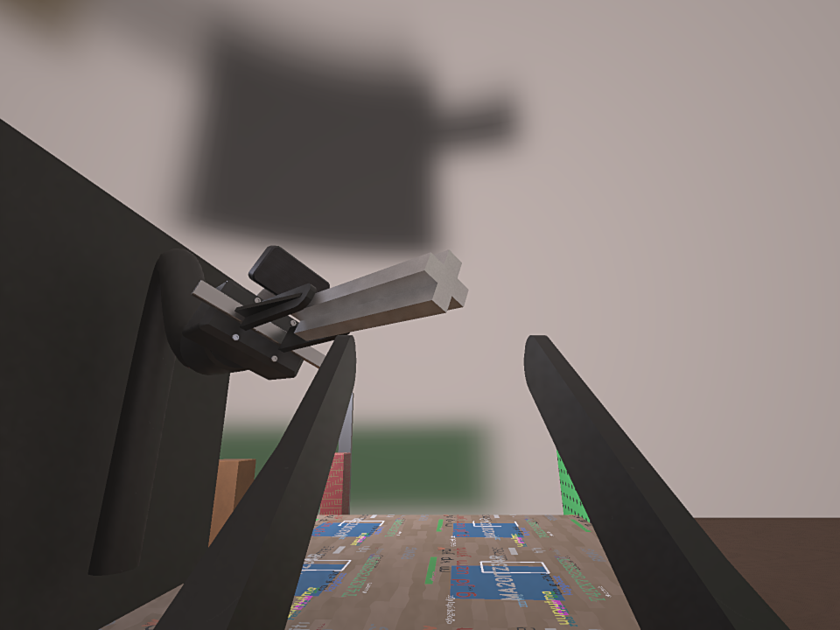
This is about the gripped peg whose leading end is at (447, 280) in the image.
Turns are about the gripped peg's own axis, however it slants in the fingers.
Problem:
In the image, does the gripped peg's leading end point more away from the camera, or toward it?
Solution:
toward
